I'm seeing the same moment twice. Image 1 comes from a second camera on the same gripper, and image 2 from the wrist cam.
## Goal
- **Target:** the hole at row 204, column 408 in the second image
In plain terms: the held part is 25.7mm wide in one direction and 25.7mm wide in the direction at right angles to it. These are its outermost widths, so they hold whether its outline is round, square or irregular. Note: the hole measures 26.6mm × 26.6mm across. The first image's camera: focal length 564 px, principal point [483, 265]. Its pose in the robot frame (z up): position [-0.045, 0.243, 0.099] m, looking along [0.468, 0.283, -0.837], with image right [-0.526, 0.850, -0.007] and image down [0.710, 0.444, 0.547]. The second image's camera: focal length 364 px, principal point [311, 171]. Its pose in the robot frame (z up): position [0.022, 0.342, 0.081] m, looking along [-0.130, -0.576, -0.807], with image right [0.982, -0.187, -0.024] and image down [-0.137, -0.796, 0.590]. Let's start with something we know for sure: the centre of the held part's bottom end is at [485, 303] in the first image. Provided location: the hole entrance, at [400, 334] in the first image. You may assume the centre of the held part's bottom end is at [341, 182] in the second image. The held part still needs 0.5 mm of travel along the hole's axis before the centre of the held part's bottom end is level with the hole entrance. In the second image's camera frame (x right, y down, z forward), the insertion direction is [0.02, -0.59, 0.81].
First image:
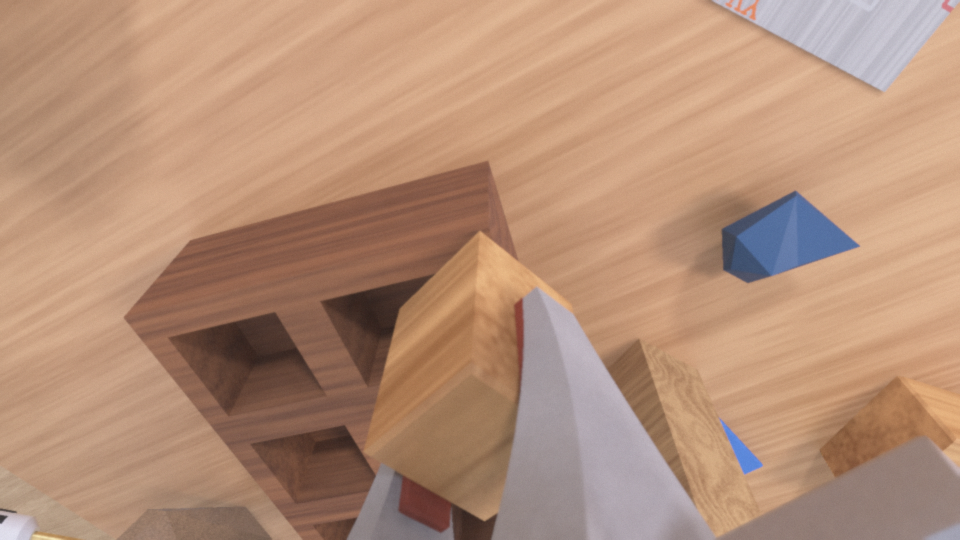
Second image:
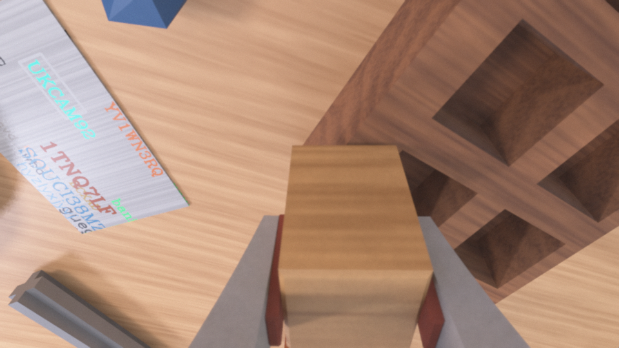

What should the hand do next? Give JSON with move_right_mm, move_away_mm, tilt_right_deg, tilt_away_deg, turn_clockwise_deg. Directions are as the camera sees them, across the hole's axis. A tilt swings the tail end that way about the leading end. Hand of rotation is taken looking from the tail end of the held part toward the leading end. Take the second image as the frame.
{"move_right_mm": 16.9, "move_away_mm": 12.2, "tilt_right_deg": 0, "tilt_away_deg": -1, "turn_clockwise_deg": 32}
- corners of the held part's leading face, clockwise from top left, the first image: [406, 306], [480, 234], [564, 301], [489, 363]
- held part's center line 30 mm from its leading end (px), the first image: [480, 409]
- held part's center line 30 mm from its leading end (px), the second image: [348, 275]
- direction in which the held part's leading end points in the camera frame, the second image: [0.02, -0.61, 0.79]
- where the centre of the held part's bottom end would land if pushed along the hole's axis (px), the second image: [341, 181]
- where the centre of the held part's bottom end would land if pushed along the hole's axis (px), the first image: [485, 302]

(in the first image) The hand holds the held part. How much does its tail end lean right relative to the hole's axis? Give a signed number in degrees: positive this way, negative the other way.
-1

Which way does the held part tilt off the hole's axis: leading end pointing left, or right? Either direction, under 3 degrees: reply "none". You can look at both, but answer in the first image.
none
